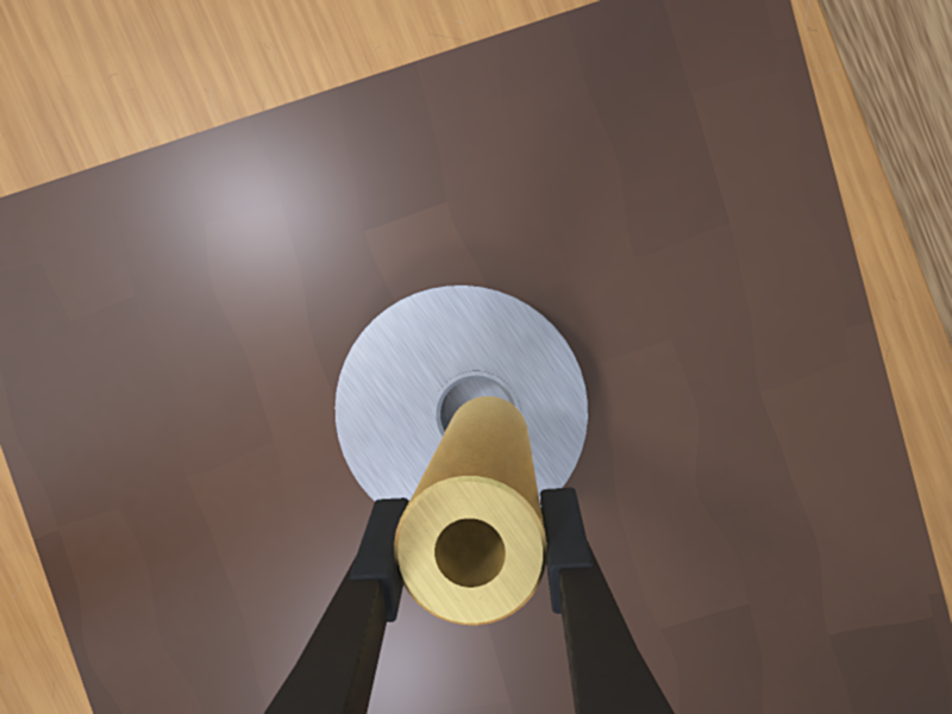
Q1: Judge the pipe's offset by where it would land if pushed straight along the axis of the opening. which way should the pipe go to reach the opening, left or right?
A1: left
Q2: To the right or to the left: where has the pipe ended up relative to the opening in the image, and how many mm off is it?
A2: To the right, 7 mm
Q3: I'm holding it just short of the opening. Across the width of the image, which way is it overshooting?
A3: To the right.
